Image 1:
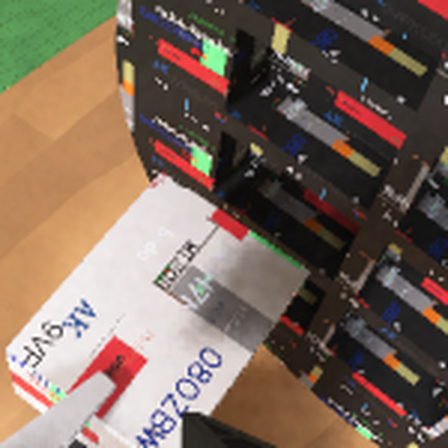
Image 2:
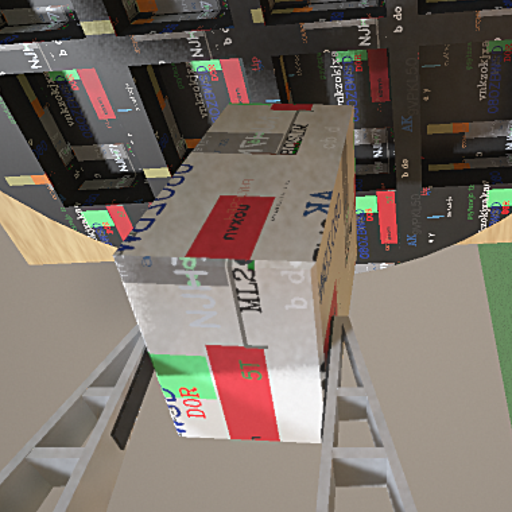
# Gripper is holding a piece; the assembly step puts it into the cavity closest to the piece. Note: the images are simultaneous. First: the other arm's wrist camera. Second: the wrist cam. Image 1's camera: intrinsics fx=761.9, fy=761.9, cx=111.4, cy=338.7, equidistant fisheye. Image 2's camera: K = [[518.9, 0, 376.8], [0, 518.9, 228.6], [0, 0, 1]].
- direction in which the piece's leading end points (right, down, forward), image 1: [0.60, -0.73, 0.32]

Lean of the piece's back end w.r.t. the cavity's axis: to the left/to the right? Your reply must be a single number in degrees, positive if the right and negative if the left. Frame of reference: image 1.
+4

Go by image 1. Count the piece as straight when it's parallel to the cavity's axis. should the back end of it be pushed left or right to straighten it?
left
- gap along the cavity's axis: 27.7 mm
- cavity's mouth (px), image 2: [339, 128]
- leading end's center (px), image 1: [225, 246]
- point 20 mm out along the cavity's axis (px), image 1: [242, 249]

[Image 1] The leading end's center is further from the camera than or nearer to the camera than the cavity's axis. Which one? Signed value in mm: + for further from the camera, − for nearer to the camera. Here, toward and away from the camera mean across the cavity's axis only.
-9.4

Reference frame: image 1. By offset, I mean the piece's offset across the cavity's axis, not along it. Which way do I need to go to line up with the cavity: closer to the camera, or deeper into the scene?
Deeper into the scene.
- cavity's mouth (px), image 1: [280, 207]

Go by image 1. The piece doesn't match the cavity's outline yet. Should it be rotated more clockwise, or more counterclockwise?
It should be rotated more counterclockwise.
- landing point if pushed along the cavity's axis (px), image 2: [309, 135]
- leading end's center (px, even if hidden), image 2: [299, 183]
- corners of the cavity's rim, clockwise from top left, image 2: [270, 56], [388, 48], [397, 189], [299, 194]
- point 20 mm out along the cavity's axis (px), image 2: [335, 161]
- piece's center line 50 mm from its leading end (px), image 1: [121, 378]

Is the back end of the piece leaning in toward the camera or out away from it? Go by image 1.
toward

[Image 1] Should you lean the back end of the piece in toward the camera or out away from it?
away
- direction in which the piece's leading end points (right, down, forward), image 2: [0.05, -0.57, 0.82]
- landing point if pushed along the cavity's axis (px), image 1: [281, 186]
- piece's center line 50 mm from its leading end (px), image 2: [257, 301]

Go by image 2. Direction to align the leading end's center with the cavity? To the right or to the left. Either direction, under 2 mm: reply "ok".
right

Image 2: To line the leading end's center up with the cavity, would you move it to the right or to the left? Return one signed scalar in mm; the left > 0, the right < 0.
-9.2
